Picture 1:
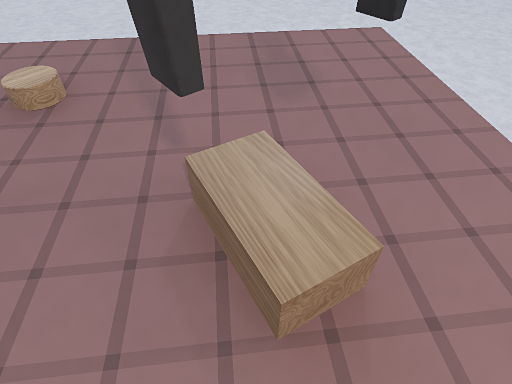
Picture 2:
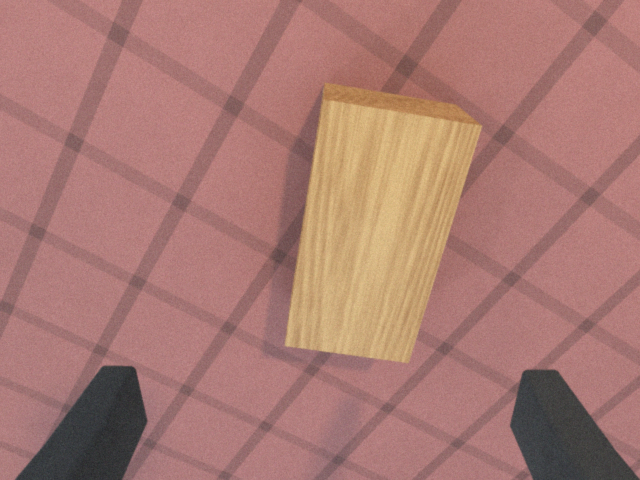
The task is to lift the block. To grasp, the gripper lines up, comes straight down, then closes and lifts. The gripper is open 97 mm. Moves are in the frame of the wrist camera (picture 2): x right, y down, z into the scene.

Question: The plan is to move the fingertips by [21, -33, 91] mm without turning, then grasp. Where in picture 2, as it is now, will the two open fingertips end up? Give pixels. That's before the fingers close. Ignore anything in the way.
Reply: [262, 257] and [479, 258]

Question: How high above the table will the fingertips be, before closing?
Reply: 11 mm

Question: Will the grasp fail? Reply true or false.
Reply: false

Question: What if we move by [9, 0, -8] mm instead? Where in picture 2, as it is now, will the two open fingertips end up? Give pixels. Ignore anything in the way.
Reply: [164, 406] and [564, 411]

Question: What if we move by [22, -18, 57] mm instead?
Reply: [256, 299] and [512, 301]

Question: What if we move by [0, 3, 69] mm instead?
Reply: [204, 348] and [445, 350]
